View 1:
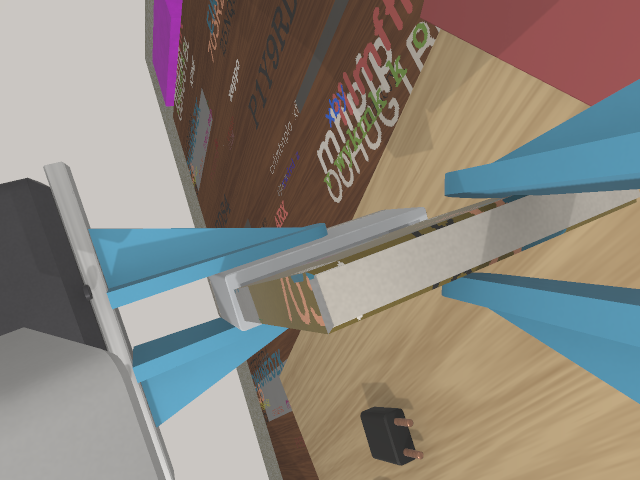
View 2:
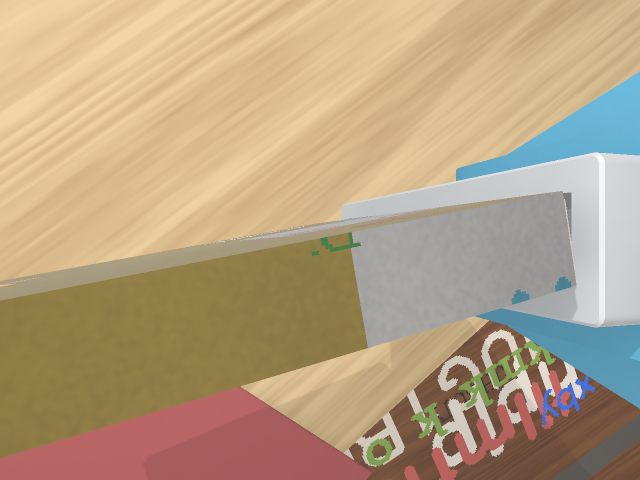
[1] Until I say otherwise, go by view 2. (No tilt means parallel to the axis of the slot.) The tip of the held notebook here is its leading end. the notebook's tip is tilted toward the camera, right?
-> no

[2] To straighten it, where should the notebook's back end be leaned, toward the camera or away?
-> It should be leaned away from the camera.

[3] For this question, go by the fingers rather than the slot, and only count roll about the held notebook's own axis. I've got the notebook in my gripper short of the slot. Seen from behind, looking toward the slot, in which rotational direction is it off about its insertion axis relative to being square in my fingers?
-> Counter-clockwise

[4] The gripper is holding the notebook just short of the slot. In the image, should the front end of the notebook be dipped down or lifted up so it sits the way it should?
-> down

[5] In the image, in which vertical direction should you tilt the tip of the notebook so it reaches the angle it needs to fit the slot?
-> Down

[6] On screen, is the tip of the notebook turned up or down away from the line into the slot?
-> up

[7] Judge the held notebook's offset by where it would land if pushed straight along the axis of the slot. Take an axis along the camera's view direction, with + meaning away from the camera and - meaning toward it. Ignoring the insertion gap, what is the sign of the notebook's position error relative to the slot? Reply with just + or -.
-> -

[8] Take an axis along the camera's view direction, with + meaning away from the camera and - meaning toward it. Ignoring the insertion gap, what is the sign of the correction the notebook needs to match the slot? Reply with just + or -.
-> +

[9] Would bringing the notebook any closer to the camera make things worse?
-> Yes
